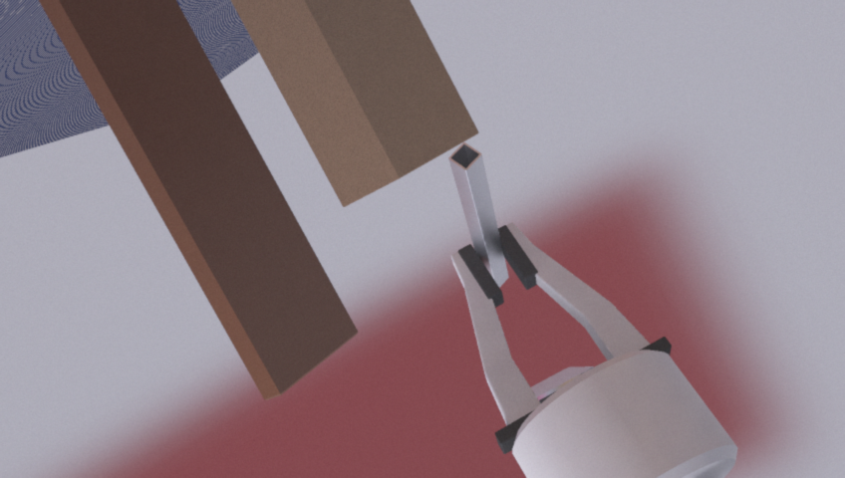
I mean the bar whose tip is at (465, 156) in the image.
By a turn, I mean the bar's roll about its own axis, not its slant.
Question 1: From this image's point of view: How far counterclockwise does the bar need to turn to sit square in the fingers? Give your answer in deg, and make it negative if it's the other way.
-20

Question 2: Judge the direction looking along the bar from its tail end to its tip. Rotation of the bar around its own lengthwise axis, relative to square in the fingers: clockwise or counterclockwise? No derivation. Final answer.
Clockwise

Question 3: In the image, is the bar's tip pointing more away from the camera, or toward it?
Toward
